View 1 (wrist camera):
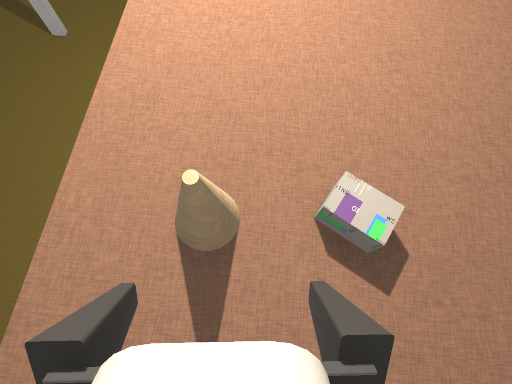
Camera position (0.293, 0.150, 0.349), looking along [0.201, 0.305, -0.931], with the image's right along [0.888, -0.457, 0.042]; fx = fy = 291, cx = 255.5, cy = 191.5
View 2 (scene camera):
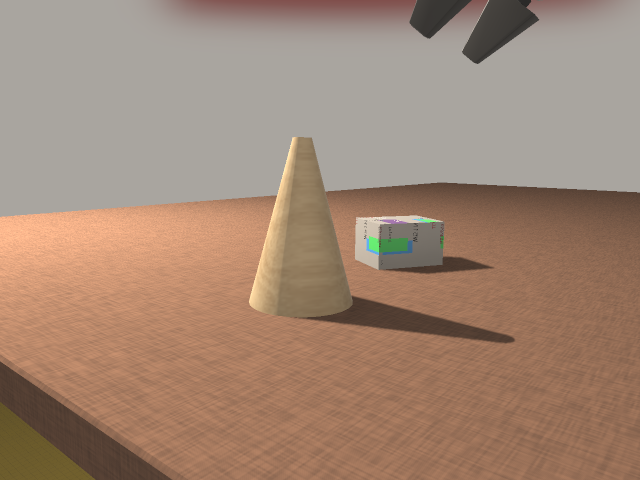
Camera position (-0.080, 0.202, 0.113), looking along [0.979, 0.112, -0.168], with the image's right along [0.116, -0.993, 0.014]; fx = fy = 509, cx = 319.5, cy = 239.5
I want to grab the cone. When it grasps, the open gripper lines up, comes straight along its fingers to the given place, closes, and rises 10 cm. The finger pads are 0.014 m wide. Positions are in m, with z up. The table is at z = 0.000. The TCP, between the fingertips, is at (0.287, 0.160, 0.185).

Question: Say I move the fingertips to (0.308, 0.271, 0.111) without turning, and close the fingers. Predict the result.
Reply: It's held firmly, and lifts cleanly.

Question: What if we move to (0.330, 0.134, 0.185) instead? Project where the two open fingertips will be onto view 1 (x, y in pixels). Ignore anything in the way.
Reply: (232, 300) and (401, 297)

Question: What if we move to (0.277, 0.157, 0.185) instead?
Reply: (120, 308) and (296, 305)

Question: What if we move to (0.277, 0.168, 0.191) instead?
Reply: (109, 287) and (287, 285)

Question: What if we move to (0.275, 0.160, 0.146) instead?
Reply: (140, 304) and (281, 302)

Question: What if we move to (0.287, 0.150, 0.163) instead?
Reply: (155, 311) and (309, 308)

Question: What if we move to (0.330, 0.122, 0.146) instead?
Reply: (243, 318) and (383, 316)

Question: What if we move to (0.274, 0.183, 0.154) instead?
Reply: (122, 271) and (264, 270)

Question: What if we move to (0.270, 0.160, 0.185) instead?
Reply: (104, 309) and (281, 307)
